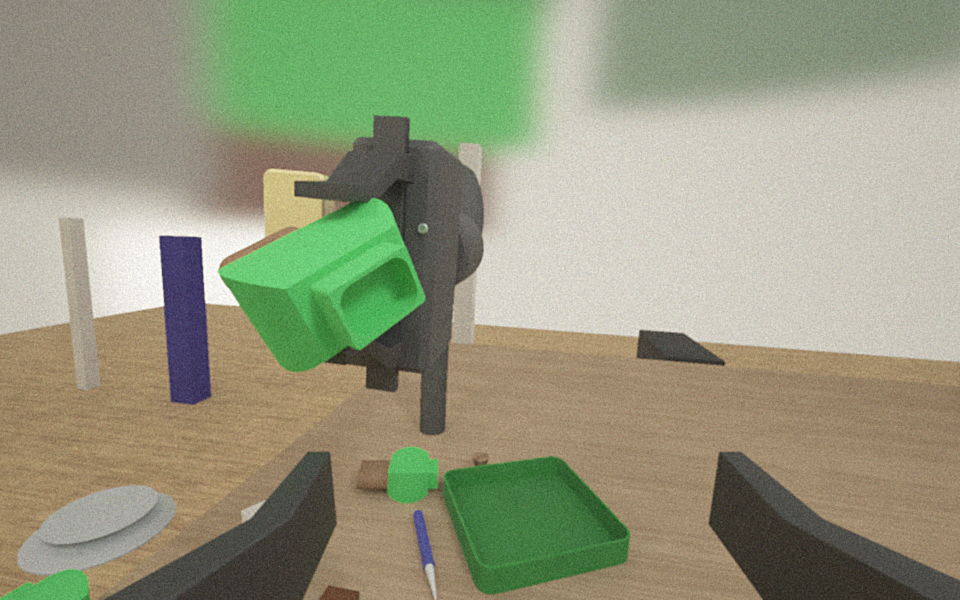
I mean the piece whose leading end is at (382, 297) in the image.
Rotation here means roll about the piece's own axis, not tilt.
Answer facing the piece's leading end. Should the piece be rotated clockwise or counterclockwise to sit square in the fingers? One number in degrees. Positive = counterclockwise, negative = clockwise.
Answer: -28
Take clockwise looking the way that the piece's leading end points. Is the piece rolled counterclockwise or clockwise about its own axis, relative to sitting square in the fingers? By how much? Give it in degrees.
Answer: Clockwise, 28 deg
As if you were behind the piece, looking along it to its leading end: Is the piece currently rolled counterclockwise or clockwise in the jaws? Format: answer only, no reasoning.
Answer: Clockwise
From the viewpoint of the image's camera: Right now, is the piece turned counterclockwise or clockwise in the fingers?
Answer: Counterclockwise
